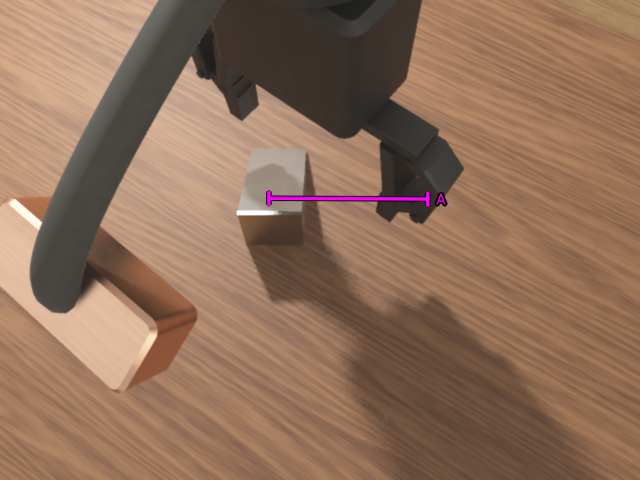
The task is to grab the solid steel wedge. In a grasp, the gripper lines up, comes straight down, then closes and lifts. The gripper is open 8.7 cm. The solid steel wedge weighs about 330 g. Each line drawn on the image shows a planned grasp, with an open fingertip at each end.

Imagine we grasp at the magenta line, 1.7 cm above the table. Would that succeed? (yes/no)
no
